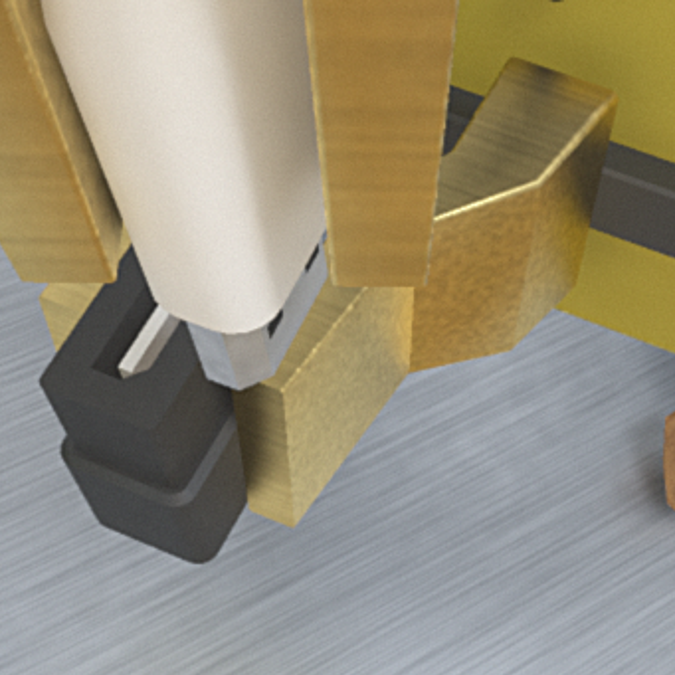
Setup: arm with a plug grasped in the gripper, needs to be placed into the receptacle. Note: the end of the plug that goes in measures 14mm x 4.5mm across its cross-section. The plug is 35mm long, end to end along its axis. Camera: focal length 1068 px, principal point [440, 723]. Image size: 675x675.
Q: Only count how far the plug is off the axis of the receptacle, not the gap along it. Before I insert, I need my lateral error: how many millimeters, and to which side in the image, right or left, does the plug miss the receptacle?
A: 10 mm, right
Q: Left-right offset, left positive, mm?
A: -10 mm
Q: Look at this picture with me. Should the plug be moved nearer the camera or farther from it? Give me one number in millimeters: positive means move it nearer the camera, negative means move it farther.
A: -16 mm
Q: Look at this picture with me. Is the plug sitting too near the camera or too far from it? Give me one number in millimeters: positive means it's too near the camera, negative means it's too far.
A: +16 mm
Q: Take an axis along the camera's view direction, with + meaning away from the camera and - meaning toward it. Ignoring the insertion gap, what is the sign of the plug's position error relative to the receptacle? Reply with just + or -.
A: -
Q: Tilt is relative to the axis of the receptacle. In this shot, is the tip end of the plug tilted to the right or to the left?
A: It's tilted to the right.
